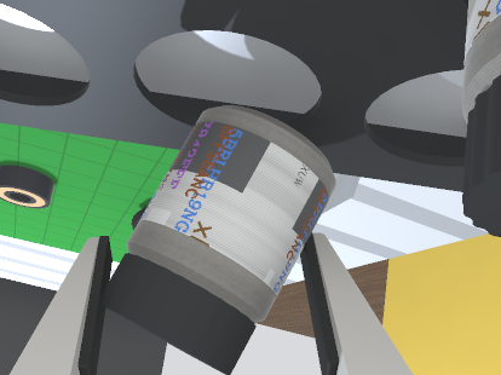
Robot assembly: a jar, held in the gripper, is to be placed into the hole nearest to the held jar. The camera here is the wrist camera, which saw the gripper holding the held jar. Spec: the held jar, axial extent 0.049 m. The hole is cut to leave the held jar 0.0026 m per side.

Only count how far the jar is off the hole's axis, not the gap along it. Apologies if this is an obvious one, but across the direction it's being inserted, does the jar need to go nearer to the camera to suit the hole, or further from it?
nearer

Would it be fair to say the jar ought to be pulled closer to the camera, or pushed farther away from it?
pulled

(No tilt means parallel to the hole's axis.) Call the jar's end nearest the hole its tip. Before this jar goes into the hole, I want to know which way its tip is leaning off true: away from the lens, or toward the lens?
Toward the lens

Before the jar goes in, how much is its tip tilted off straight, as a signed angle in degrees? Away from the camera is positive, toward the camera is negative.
-5°

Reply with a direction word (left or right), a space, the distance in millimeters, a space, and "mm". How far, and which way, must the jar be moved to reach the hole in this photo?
left 11 mm

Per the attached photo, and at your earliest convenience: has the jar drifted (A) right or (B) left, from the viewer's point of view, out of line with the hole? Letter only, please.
A

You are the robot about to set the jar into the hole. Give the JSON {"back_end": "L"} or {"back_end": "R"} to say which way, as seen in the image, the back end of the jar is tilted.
{"back_end": "L"}
